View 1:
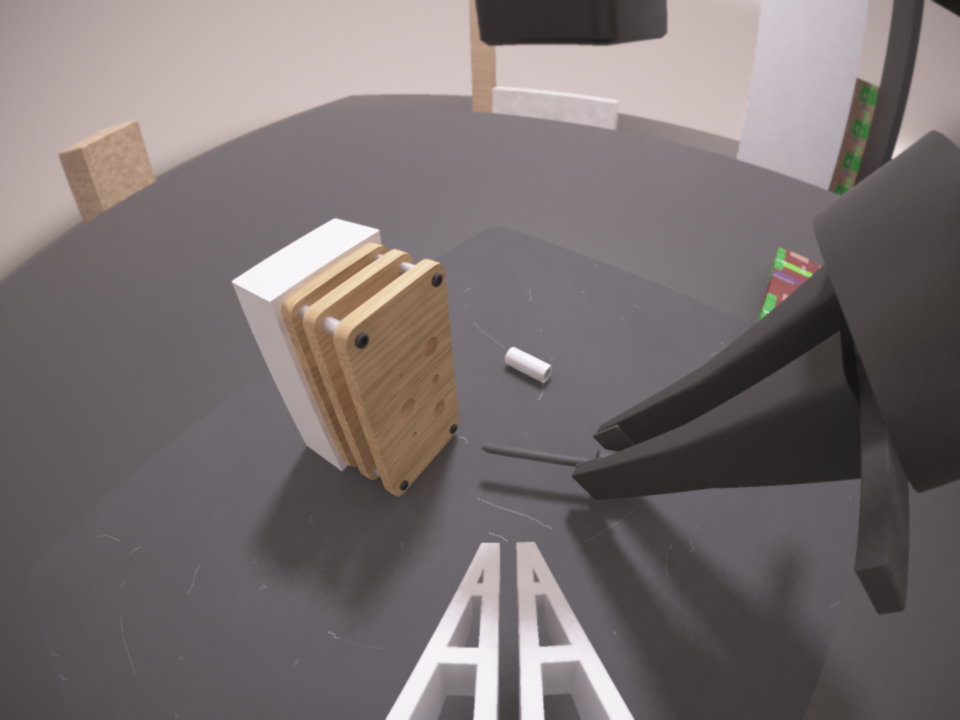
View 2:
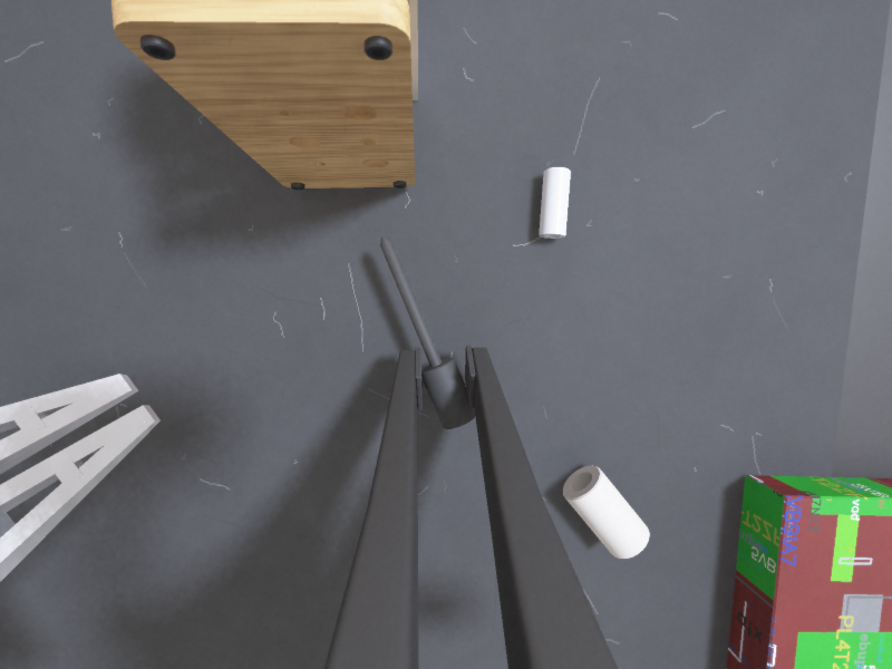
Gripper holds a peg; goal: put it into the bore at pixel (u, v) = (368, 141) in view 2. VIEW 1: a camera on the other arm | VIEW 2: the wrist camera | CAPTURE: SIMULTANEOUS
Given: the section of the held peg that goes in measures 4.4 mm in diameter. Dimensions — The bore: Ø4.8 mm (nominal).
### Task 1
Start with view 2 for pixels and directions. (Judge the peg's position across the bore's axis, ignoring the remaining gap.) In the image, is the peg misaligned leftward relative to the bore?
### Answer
No

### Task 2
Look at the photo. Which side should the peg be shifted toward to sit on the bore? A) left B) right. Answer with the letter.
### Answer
A

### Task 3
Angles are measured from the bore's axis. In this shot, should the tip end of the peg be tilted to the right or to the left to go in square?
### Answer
It should be tilted to the right.

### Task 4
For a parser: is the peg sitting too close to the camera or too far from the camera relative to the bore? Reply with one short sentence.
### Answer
It is too far from the camera.
